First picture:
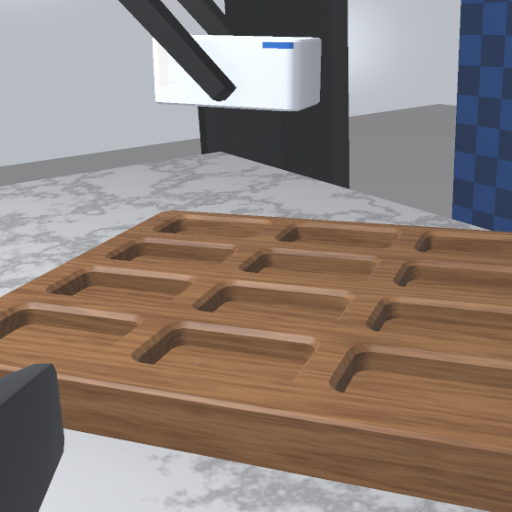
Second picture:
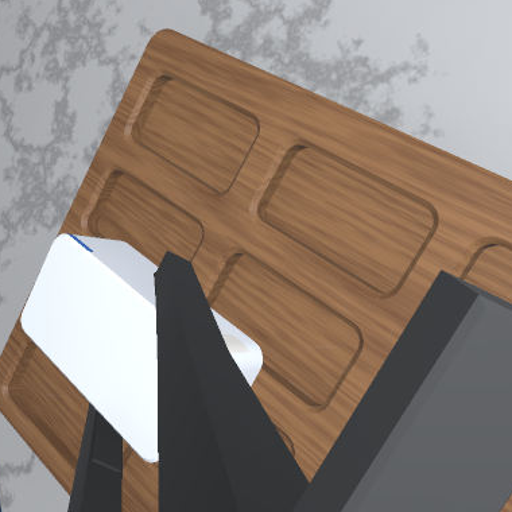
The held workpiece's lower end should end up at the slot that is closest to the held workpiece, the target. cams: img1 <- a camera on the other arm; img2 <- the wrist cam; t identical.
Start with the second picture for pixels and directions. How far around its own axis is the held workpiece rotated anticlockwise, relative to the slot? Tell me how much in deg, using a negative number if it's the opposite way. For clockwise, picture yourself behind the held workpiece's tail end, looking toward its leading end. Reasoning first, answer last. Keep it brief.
Across its leading end, its midline runs from (140, 381) to (185, 290)
Matched to the slot, that would run from (139, 380) to (186, 291)
So it's rolled about 1° anticlockwise
=> 1

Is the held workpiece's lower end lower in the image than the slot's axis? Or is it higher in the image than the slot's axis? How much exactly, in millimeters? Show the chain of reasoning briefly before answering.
Leading end at (162, 336), slot at (271, 325)
Gap along the axis ≈ 76.9 mm
Pushed straight in, it lands at (295, 331)
Its miss has a component of 6.3 px toward the bottom of the picture
Scale that way ≈ 2.97 px/mm
Offset = 6.3 / 2.97 = 2.1 mm
=> Lower, 2.1 mm

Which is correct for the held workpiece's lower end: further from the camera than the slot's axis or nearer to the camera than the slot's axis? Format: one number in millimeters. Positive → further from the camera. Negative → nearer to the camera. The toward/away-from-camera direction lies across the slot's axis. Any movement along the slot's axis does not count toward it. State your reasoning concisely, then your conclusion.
The second picture: leading end at (162, 336), slot at (271, 325)
The first picture: leading end at (238, 103), slot at (273, 300)
Let g be the gap along the axis, d the offset away from the second picture's camera, and s the offset downward in the second picture
s ≈ 2.1 mm
In the second picture it looks 26.8 mm out along the axis: 0.45 g + 0.89 d - 0.01 s = 26.8
In the first picture it looks 71.0 mm out along the axis: 0.92 g + 0.09 d + 0.37 s = 71.0
Solving: g = 77.2 mm, d = -8.9 mm
=> -8.9

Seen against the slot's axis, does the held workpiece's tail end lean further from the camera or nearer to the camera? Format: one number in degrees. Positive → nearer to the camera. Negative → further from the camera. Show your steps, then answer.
If it were straight, the held workpiece would be seen about 36° from end-on
It's seen about 39° from end-on
Its tail end leans 39 - 36 = 3° further from the camera, so its leading end points nearer to the camera
=> -3

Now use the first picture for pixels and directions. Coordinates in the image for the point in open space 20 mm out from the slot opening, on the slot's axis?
(271, 252)

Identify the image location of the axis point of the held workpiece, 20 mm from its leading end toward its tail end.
(237, 44)

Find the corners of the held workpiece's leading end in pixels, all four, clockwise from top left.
(154, 103), (189, 96), (320, 103), (295, 111)

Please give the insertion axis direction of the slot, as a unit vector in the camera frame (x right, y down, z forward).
[0.04, 0.94, 0.35]

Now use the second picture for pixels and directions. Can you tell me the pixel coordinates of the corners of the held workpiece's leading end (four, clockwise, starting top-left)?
(119, 239), (266, 353), (213, 451), (80, 323)

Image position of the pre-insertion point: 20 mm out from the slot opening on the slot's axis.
(242, 326)

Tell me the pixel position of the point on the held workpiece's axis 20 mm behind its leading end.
(107, 338)

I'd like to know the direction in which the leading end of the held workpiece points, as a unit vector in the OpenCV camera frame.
[0.67, 0.11, 0.73]

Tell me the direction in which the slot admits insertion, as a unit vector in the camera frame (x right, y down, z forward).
[0.63, 0.11, 0.77]

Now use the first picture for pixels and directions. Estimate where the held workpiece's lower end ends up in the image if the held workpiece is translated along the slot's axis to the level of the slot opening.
(250, 301)
